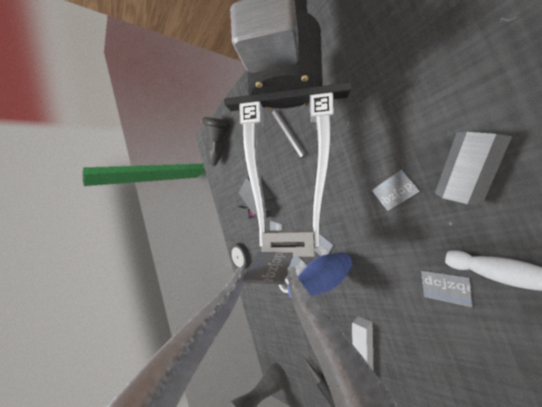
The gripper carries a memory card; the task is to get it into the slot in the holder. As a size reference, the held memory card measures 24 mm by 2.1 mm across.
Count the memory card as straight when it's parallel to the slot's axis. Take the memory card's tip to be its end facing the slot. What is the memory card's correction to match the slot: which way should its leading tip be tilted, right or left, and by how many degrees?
Left, 4 degrees
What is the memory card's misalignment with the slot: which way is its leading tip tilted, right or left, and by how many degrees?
Right, 4 degrees
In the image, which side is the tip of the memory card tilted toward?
Right
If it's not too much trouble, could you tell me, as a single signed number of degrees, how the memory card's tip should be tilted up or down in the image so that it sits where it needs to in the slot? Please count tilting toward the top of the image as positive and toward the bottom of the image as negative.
-18°
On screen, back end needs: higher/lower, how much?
Higher, 18°
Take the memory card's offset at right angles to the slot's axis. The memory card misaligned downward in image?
Yes
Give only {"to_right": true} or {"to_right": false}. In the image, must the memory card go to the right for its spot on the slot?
{"to_right": true}
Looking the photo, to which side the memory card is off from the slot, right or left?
Left
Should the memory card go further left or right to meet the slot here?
right
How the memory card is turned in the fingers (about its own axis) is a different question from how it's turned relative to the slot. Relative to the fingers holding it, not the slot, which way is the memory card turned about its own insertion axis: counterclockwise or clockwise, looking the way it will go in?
Counterclockwise
